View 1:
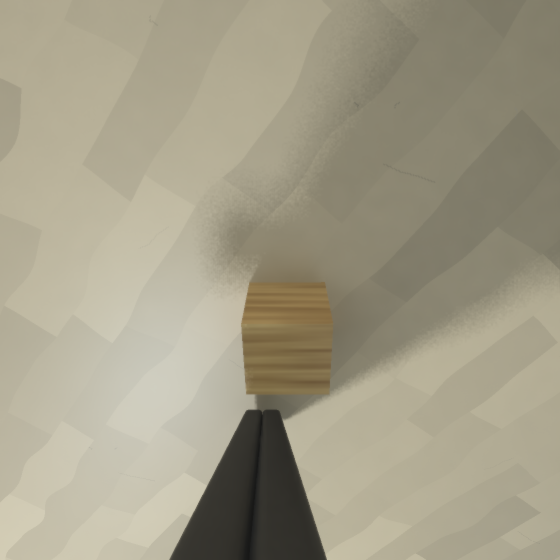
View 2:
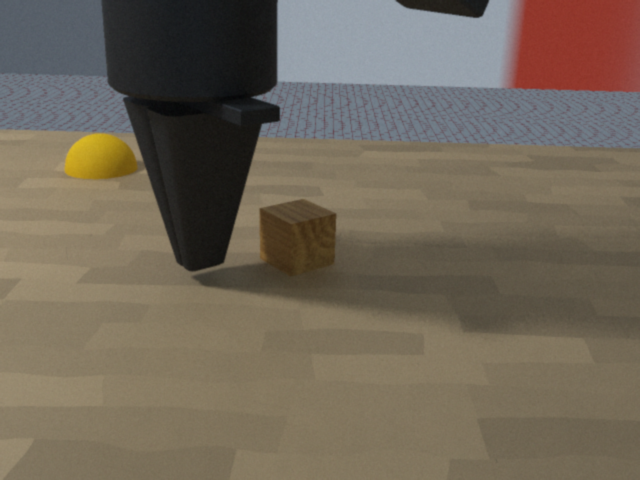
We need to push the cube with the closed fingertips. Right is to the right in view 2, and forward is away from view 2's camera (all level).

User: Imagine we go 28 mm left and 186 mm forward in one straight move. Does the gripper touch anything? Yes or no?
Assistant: No
